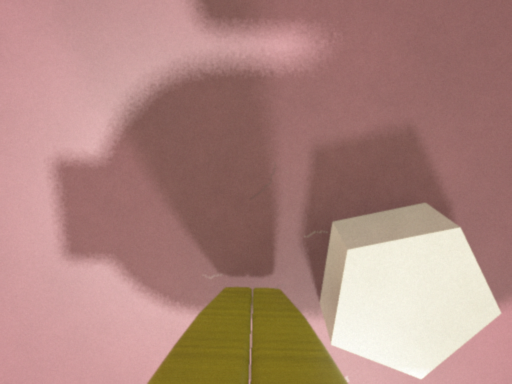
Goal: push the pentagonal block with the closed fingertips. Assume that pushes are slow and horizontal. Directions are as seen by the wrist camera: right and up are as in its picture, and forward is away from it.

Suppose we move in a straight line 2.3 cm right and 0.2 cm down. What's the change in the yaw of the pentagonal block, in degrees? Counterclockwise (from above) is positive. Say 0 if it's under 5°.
24
